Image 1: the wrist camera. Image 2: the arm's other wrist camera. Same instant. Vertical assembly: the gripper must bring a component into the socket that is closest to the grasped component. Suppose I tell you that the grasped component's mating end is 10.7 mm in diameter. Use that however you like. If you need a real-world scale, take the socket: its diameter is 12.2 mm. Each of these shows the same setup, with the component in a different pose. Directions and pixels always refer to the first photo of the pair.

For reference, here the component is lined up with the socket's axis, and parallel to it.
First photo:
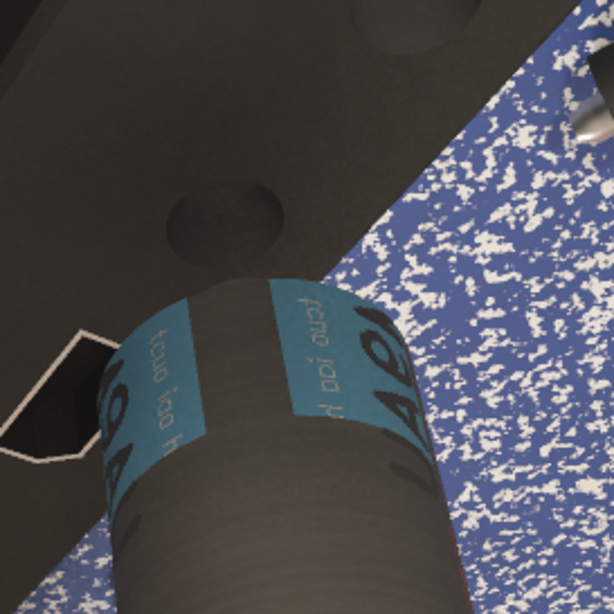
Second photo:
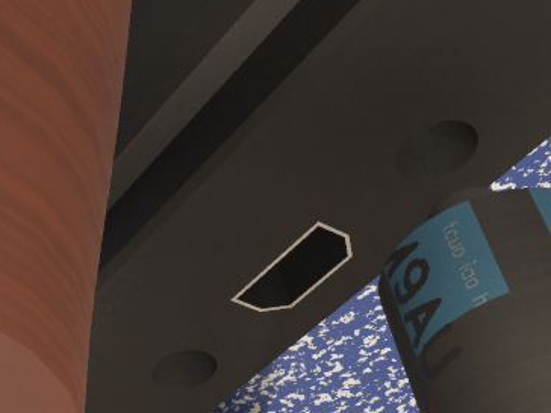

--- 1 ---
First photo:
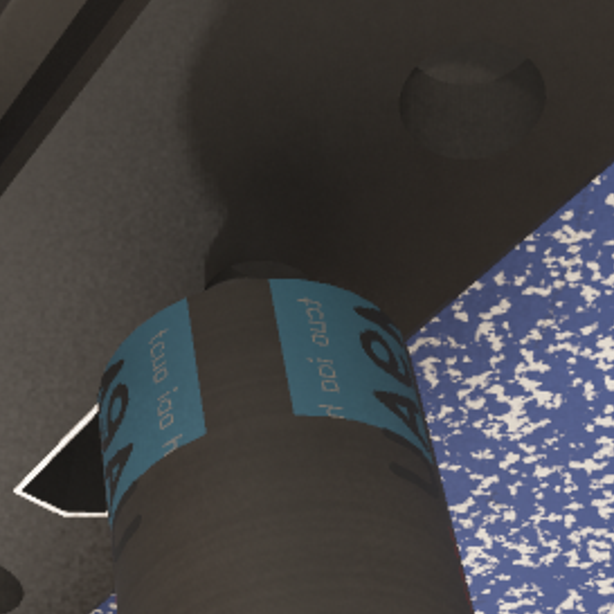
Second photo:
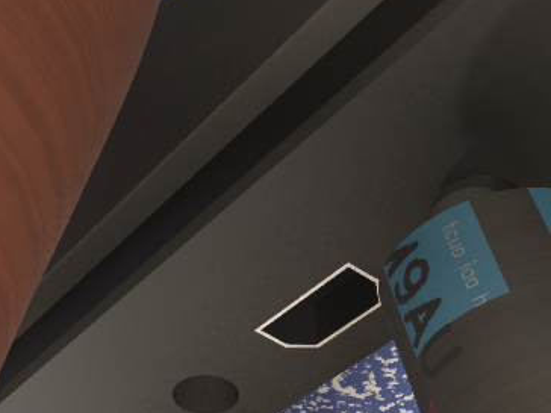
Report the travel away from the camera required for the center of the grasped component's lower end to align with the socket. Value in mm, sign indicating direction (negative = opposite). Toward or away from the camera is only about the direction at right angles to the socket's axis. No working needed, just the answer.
0
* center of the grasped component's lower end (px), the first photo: (240, 315)
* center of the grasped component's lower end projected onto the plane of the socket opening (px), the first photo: (241, 303)
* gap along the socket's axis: 2 mm

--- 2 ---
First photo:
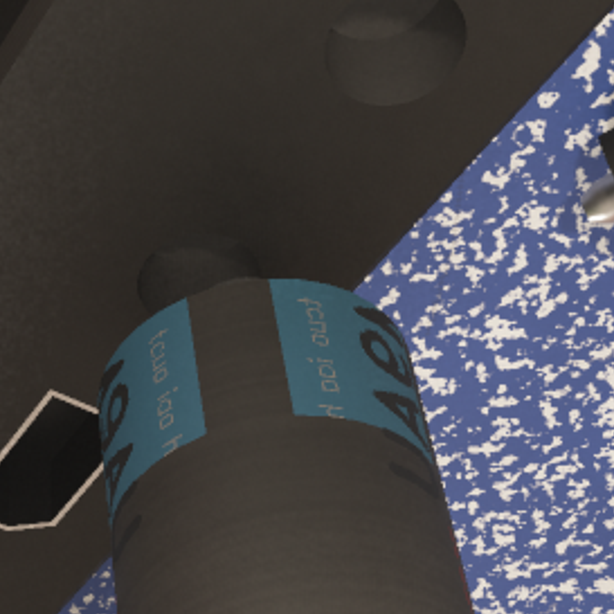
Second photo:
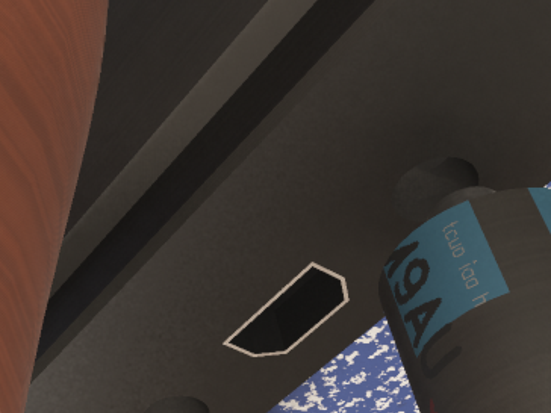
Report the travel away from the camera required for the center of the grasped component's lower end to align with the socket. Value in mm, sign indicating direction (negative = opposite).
-2
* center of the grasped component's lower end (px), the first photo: (240, 315)
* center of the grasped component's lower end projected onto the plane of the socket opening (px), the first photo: (238, 296)
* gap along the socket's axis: 3 mm
